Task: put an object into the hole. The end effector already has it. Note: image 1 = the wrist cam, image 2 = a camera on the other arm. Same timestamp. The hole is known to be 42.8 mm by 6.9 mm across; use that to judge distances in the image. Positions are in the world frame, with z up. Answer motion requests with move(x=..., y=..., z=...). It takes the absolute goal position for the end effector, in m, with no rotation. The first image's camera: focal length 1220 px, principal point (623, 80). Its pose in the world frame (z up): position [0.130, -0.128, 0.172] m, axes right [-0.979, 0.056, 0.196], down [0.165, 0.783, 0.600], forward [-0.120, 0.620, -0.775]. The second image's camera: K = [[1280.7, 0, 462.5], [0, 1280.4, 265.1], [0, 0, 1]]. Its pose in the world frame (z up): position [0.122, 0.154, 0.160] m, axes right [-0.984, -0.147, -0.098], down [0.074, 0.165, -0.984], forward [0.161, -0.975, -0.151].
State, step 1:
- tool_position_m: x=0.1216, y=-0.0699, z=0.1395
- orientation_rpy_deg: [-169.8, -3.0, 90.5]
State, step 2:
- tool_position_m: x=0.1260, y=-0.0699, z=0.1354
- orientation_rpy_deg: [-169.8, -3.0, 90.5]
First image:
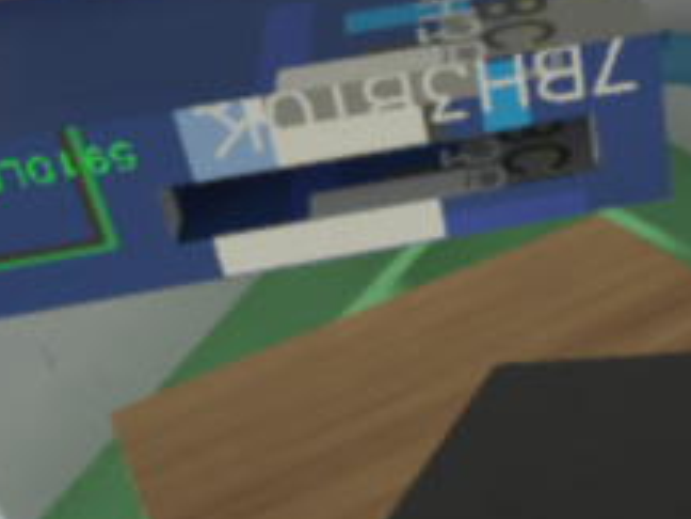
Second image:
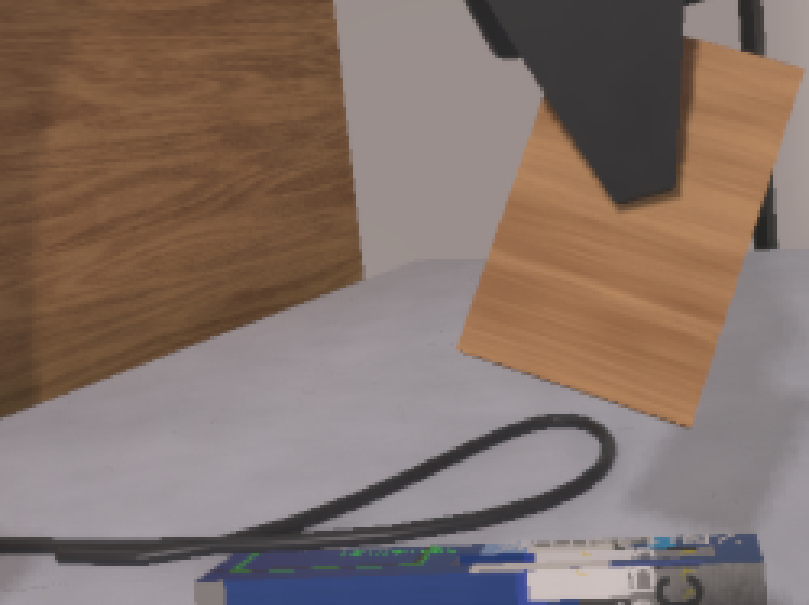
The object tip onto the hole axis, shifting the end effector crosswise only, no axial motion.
move(x=0.1260, y=-0.0663, z=0.1359)
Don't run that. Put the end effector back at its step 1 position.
move(x=0.1216, y=-0.0699, z=0.1395)
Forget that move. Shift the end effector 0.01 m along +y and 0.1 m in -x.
move(x=0.0260, y=-0.0599, z=0.1354)
